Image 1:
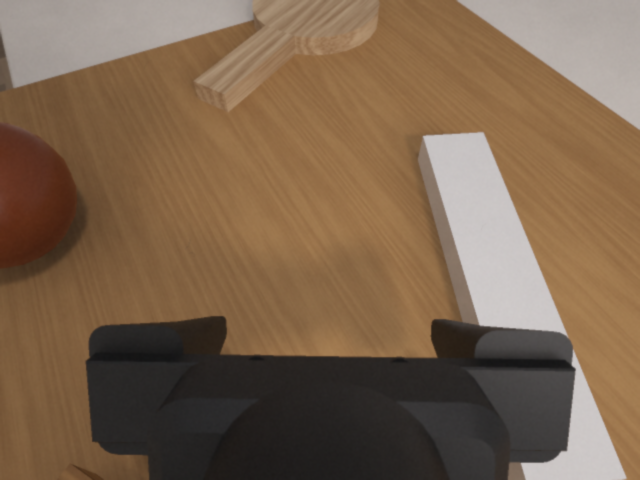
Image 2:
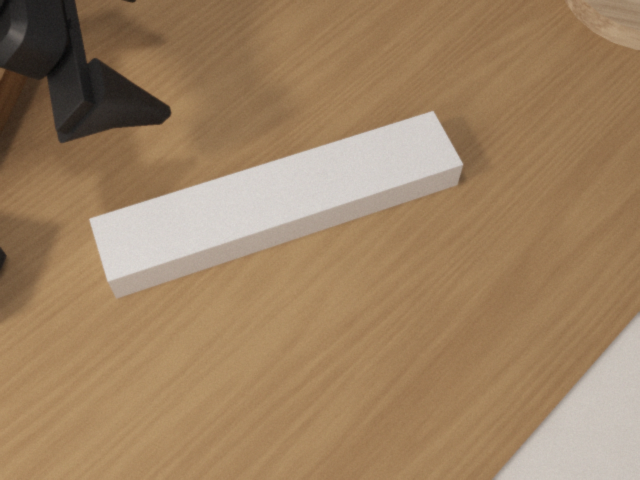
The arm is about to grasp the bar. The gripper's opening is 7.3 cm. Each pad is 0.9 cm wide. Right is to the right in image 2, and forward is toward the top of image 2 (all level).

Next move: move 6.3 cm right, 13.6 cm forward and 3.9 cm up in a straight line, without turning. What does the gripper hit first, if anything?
Nothing
